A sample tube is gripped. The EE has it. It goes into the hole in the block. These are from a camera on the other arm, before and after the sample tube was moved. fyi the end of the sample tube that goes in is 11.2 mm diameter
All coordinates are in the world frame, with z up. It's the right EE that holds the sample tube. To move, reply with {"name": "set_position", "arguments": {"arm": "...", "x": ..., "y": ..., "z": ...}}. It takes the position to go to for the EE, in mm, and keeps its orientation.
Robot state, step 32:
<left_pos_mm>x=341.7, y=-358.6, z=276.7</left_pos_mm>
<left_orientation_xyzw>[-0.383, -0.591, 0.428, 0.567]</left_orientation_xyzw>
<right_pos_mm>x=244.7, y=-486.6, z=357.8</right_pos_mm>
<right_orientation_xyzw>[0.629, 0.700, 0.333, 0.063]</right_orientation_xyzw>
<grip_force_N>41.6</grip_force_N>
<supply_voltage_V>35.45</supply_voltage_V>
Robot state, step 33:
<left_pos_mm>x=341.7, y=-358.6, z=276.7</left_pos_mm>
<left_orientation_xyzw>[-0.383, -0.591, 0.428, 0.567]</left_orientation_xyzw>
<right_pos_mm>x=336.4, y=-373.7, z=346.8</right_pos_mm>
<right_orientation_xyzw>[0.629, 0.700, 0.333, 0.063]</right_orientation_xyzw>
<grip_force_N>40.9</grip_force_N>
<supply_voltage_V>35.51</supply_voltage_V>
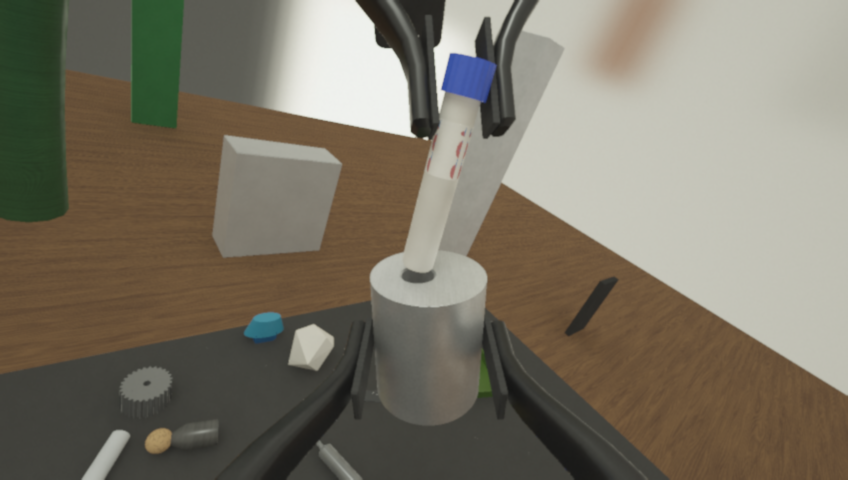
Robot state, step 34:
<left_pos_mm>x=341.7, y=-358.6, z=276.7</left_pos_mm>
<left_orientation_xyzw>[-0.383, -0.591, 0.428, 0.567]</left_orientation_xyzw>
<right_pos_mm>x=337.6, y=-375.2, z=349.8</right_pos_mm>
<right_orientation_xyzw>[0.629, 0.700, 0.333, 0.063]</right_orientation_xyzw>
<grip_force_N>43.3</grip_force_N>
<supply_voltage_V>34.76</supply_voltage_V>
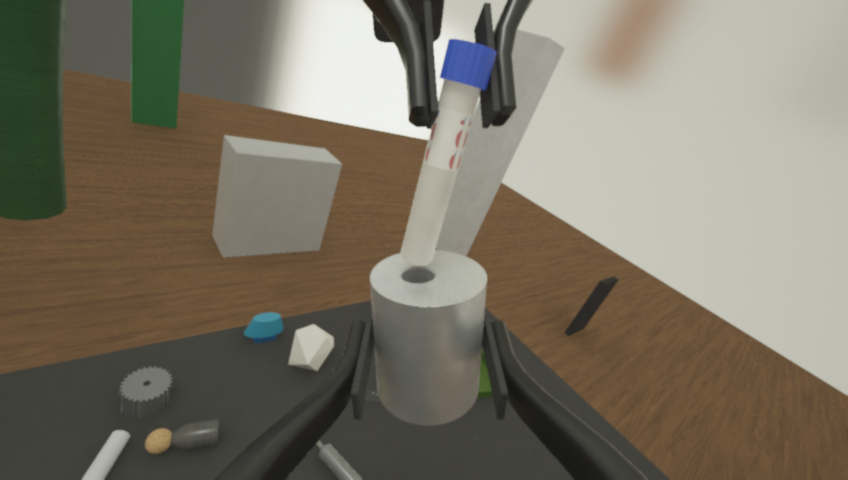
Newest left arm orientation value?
[-0.383, -0.591, 0.428, 0.567]
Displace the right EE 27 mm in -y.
{"name": "set_position", "arguments": {"arm": "right", "x": 337.6, "y": -402.2, "z": 349.8}}
